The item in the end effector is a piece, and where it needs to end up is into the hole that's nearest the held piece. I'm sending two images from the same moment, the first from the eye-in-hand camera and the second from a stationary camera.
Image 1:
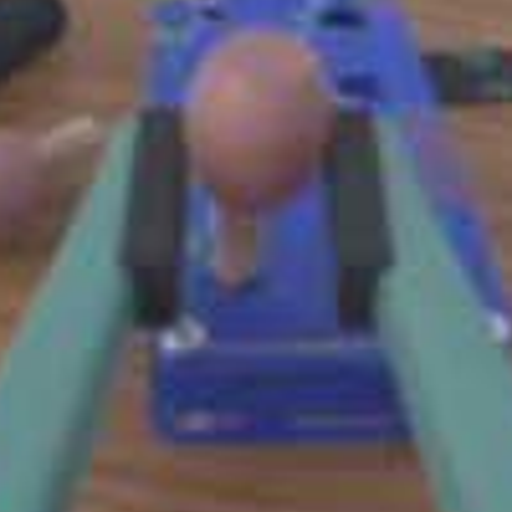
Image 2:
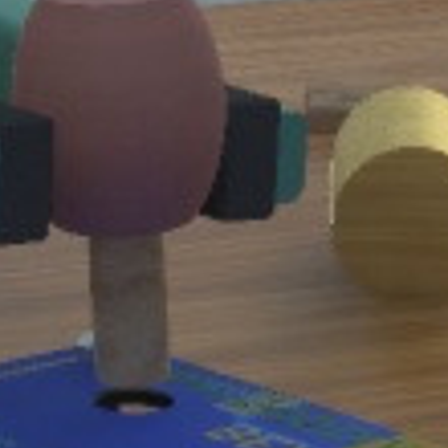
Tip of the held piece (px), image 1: (235, 267)
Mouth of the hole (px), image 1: (234, 279)
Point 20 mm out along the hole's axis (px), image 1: (240, 182)
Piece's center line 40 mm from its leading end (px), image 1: (267, 58)
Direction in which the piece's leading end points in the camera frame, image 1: [-0.13, 0.83, 0.55]
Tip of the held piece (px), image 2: (133, 377)
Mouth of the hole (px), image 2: (133, 400)
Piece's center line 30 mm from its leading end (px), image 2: (117, 93)
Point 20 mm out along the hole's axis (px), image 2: (134, 210)
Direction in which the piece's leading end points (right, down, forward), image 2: [0.07, 0.96, 0.27]
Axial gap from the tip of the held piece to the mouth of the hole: 2.5 mm
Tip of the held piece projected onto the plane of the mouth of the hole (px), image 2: (133, 400)
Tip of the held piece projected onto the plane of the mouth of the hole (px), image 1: (234, 279)

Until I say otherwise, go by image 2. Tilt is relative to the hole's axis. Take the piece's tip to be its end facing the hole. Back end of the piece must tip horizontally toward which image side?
Right

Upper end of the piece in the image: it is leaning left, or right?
left

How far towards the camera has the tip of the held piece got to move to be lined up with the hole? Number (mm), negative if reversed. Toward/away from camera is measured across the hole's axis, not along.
0.0

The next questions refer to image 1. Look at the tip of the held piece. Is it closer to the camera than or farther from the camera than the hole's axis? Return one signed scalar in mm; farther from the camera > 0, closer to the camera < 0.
0.0
